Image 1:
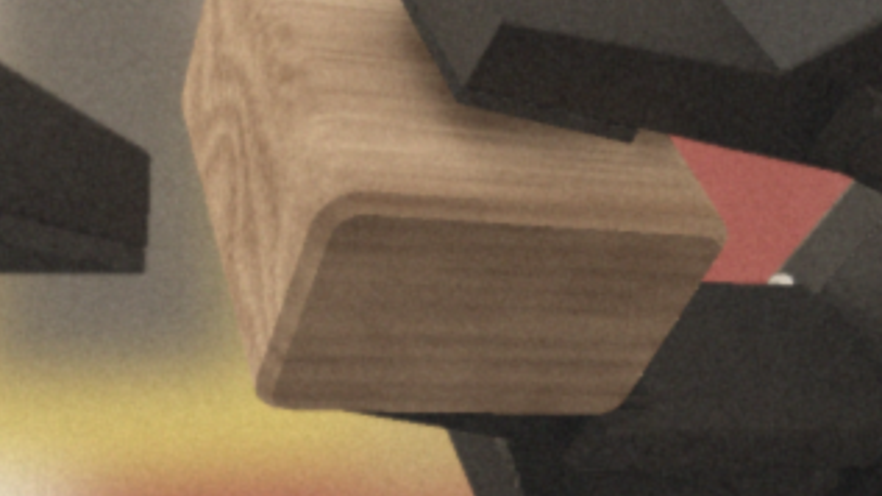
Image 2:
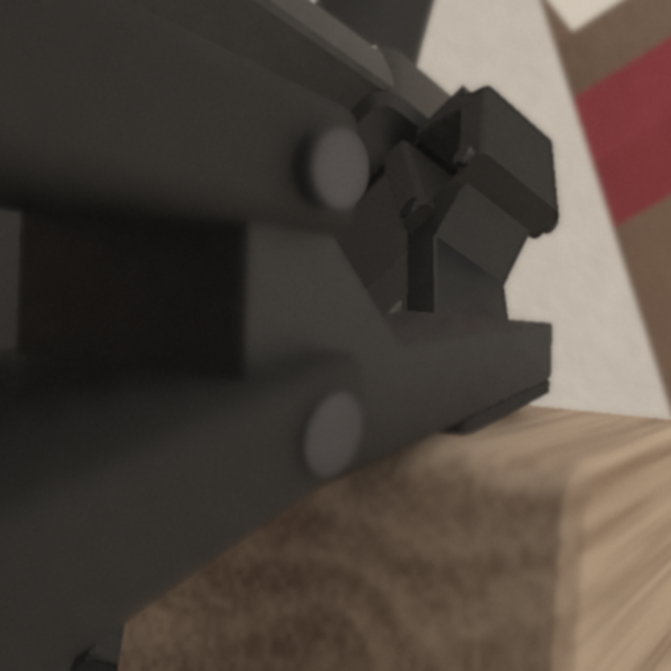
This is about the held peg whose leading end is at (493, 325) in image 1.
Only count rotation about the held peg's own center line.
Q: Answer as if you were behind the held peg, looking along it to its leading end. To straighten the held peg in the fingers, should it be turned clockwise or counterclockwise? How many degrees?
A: counterclockwise, 8.8 degrees
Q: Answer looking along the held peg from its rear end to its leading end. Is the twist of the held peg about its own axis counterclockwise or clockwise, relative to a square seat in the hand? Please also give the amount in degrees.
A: clockwise, 8.8 degrees
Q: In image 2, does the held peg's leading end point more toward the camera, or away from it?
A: away
